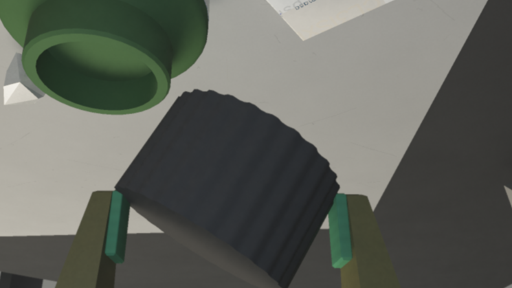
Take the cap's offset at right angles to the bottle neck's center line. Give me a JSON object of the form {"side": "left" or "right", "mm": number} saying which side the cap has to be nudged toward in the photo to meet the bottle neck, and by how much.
{"side": "left", "mm": 38.3}
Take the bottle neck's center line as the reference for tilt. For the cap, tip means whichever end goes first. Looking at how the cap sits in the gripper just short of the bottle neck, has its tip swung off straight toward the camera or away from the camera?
Its tip has swung 6.6° toward the camera.
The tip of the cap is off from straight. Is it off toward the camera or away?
toward
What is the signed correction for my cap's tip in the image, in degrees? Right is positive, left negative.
-29.3°
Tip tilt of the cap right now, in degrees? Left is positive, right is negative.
-29.3°
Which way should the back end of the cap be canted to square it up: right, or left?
It should be canted right.
